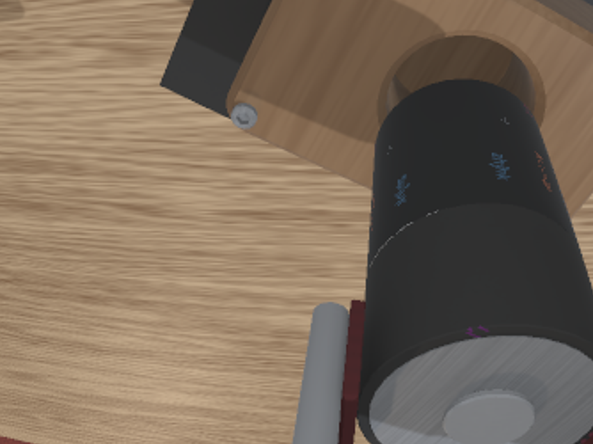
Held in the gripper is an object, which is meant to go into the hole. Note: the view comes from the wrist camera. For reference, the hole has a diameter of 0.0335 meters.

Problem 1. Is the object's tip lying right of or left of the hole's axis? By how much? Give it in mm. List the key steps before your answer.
Tip at [458, 154], hole at [462, 109]
Gap along the axis ≈ 18.5 mm
Pushed straight in, it lands at [452, 108]
Its miss has a component of 10.0 px left
Scale that way ≈ 4.54 px/mm
Offset = 10.0 / 4.54 = 2.2 mm
So: left, 2.2 mm

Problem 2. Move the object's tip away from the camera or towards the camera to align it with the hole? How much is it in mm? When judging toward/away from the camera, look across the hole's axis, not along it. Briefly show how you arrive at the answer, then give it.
Tip at [458, 154], hole at [462, 109]
Gap along the axis ≈ 18.5 mm
Pushed straight in, it lands at [452, 108]
Its miss has a component of 2.3 px towards the camera
Scale that way ≈ 4.0 px/mm
Offset = 2.3 / 4.0 = 0.6 mm
So: away, 0.6 mm

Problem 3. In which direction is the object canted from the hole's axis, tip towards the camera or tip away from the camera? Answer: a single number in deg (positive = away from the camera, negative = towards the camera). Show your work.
Tip at [458, 154]
50 mm back along its center line: [482, 350]
If it were straight, that would be at [482, 350]
The difference has a component of 0.0 px away from the camera
At about 4.69 px/mm, that's 0.0 / 4.69 = 0.0 mm
Its rear end leans asin(0.0 / 50) = 0° that way
So: 0
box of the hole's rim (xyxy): [386, 39, 536, 172]
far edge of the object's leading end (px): [468, 219]
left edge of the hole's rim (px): [387, 121]
